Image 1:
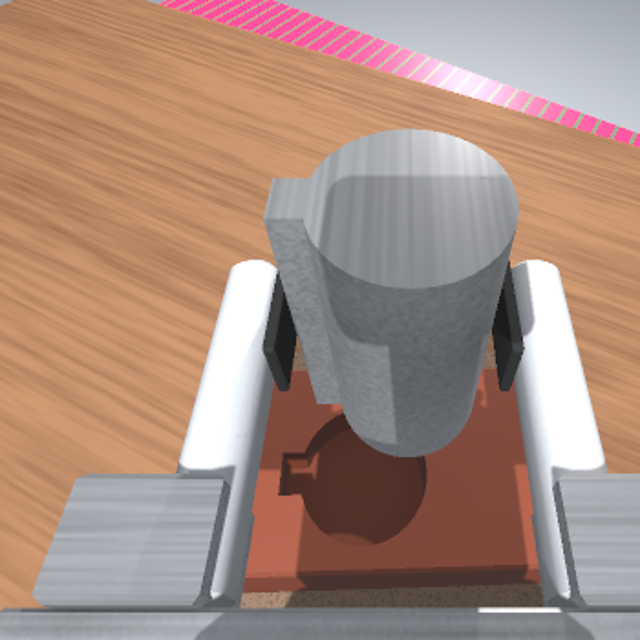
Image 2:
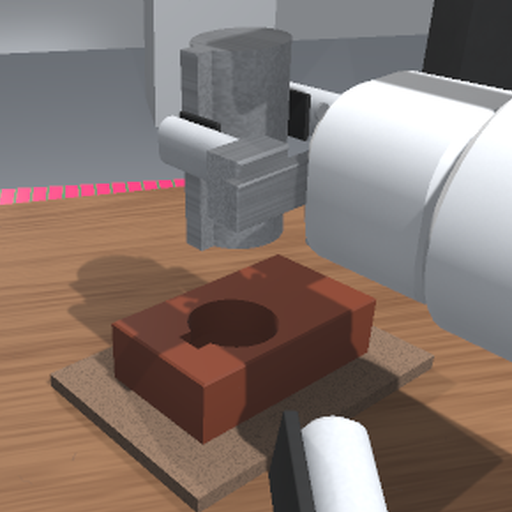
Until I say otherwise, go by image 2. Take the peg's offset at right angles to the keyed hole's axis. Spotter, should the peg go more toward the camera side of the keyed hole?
Yes
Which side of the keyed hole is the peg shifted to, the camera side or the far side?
The far side, 15 mm.
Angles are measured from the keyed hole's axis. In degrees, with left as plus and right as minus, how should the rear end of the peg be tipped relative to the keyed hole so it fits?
-2°
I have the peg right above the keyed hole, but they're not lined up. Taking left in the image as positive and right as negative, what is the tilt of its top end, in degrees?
2°
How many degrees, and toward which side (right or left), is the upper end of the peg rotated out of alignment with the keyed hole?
2° to the left
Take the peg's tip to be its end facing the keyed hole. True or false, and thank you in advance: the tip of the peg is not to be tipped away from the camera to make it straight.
True
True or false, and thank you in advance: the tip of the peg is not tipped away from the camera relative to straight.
False
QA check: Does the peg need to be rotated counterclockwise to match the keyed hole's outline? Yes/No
Yes
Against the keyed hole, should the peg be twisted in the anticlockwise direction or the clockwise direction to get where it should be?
anticlockwise
